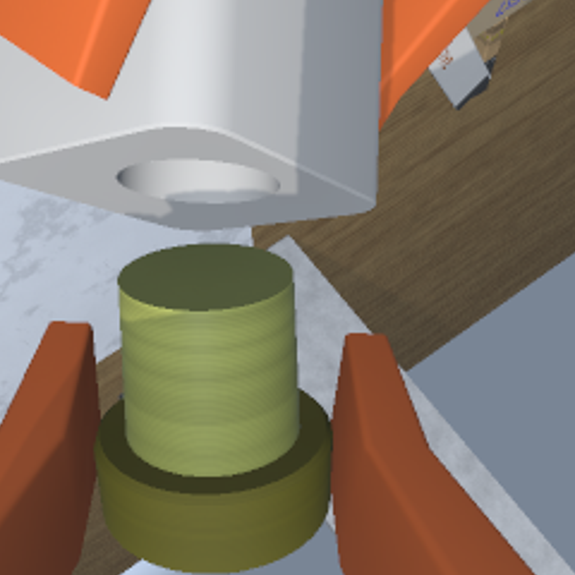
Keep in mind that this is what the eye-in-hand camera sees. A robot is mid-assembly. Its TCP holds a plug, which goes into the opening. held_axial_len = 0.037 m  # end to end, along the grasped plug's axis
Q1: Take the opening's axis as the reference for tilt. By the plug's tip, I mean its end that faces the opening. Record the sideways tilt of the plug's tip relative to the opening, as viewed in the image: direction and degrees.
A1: Left, 5°

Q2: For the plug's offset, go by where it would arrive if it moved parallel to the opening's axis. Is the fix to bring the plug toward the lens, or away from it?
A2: Away from the lens, 18 mm.

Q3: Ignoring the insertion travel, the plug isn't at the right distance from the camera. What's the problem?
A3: It's too close to the camera.

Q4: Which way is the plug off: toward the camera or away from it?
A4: Toward the camera, 18 mm.

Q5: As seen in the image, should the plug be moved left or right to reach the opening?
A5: Left

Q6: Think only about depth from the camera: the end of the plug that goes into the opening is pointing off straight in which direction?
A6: Toward the camera

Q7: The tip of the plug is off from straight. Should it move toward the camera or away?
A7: away
